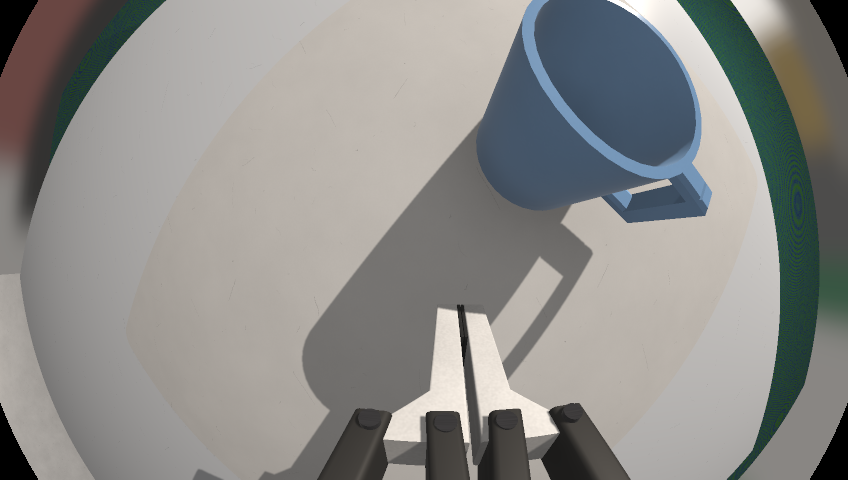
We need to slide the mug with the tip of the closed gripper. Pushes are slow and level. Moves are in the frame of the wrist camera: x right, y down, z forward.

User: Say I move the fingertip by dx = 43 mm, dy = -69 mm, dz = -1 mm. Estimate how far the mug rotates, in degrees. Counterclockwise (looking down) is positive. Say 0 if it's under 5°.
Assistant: -7
